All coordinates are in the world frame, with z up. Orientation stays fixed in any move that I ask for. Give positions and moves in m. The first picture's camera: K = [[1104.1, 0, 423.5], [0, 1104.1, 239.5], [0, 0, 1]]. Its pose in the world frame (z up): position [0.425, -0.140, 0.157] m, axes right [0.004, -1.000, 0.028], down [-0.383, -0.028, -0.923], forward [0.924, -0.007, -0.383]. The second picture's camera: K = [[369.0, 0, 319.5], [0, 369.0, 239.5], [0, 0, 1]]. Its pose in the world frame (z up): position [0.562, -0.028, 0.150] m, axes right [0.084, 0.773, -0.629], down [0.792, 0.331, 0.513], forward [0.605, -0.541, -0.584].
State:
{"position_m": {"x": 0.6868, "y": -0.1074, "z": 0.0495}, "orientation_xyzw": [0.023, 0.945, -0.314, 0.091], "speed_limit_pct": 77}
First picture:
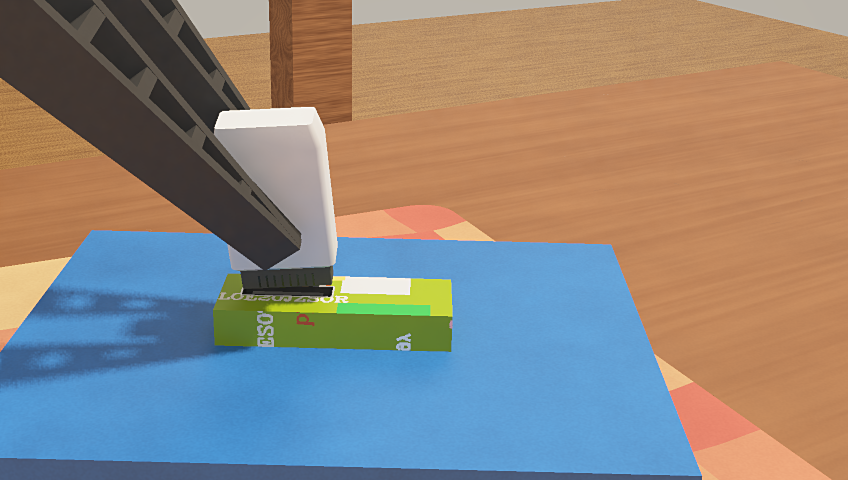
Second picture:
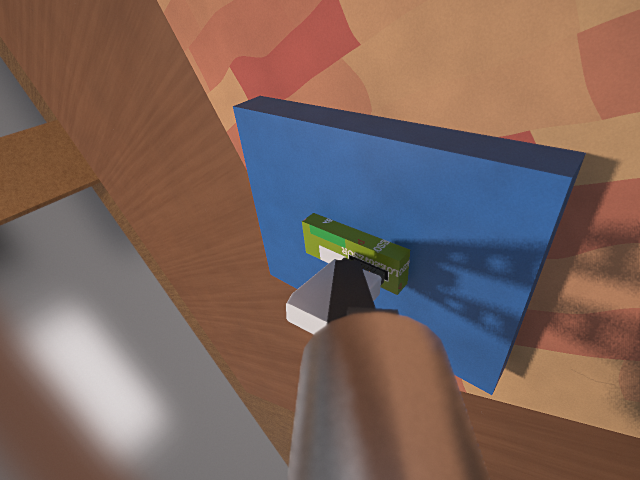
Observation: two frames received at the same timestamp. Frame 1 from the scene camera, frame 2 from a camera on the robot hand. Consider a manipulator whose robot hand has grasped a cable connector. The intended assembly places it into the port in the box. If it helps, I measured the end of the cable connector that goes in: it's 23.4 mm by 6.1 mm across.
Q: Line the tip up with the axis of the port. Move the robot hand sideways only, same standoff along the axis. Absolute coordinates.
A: {"x": 0.6877, "y": -0.1070, "z": 0.0495}
